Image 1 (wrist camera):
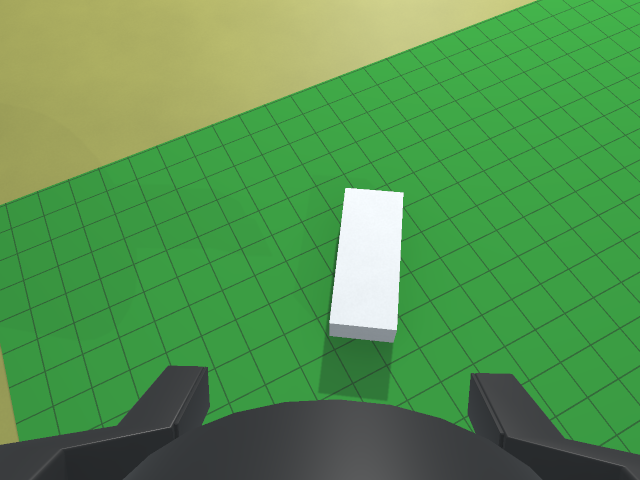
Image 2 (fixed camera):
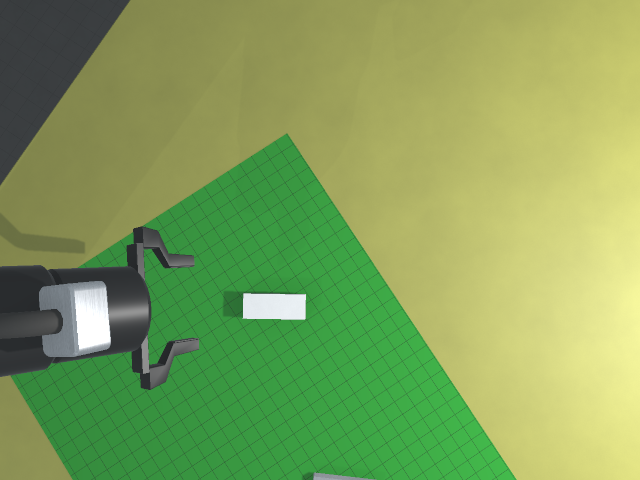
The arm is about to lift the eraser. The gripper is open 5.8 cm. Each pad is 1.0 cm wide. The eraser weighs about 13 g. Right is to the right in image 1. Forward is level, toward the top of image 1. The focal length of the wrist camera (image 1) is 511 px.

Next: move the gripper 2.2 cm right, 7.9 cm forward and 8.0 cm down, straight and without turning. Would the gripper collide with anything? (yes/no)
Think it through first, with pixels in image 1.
Path of the gripper's tip: (337, 390) to (383, 254)
Height above the table: 6.0 cm to -2.0 cm
After 8.1 cm, a finger hits the table at (456, 291).
Answer: yes

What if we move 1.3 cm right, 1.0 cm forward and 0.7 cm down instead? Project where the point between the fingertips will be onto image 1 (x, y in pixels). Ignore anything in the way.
(389, 356)

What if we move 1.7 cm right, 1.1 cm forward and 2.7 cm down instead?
(398, 374)

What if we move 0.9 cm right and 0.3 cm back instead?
(378, 401)

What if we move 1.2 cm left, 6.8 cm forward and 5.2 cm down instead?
(301, 243)
